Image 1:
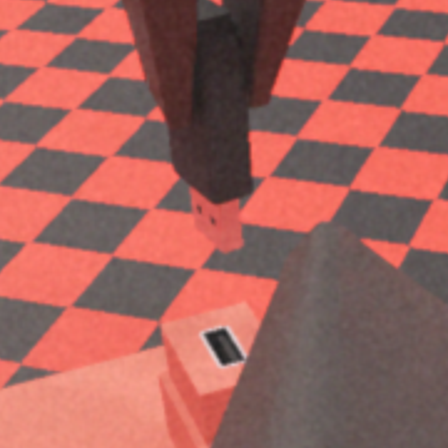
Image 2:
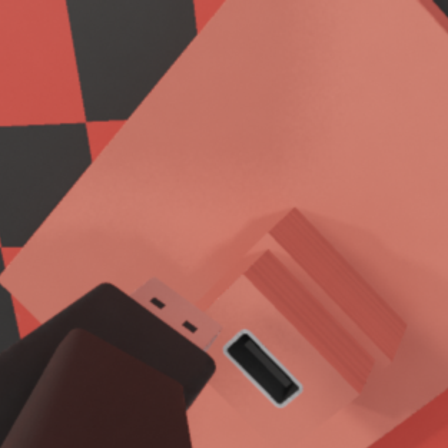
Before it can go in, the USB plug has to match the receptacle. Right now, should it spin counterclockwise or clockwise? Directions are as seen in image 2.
clockwise
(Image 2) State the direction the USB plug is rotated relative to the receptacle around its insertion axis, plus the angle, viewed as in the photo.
counterclockwise, 11°
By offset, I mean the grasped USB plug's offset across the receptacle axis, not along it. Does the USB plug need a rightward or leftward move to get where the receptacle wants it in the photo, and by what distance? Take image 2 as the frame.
Rightward, 7.0 mm
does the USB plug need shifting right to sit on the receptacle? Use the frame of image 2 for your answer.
yes
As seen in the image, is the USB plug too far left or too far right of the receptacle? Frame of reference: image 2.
Too far left
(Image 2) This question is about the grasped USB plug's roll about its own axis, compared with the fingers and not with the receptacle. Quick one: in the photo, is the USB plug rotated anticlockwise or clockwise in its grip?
It's rotated anticlockwise in its grip.
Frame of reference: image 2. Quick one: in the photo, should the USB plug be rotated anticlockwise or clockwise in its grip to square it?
It should be rotated clockwise in its grip.
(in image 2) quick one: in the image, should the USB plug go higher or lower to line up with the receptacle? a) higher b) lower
b
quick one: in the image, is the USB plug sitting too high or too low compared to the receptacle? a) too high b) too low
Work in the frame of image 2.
a
